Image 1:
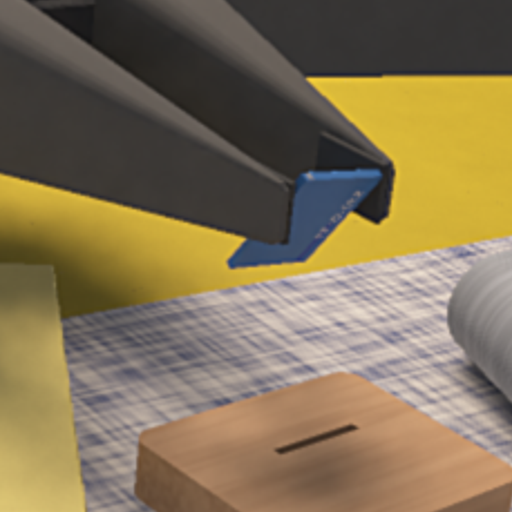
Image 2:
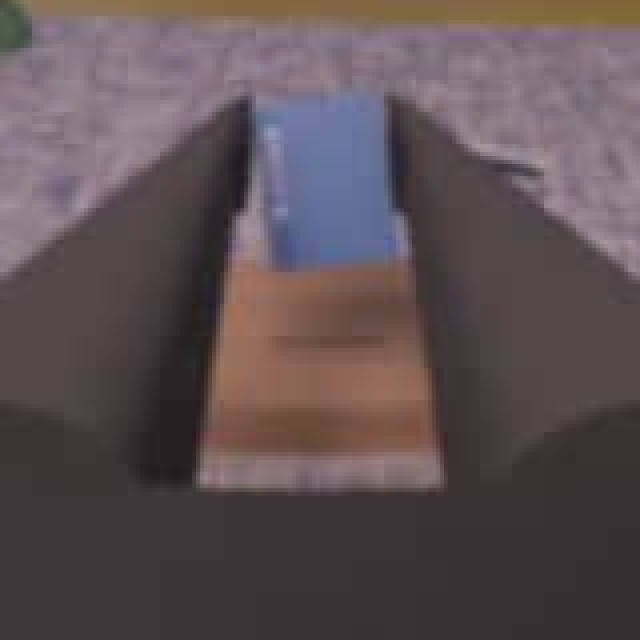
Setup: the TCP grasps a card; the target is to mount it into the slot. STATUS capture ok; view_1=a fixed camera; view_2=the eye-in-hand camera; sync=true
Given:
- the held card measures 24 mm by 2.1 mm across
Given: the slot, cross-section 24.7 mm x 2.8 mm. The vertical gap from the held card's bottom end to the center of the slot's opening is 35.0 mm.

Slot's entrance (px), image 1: [317, 438]
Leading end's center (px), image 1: [266, 262]
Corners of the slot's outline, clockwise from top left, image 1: [272, 449], [352, 423], [360, 428], [281, 455]
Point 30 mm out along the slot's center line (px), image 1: [333, 321]
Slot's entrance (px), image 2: [330, 341]
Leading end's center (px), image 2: [336, 264]
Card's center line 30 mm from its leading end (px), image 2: [315, 109]
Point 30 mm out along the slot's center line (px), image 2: [330, 227]
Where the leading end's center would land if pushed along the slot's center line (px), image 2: [334, 407]
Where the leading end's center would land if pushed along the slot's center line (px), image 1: [250, 397]

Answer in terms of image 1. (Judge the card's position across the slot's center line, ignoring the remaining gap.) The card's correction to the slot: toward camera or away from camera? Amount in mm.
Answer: Toward camera, 16.5 mm.

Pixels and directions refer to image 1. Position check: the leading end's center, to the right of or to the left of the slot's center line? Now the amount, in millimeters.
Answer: Left, 16.8 mm

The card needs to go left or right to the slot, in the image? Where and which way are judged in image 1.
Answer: Right

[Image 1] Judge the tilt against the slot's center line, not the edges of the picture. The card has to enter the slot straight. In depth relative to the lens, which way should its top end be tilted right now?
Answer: Away from the lens

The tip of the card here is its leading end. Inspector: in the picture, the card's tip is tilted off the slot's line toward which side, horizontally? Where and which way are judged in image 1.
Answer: Left

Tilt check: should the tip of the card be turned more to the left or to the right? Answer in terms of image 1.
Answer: right
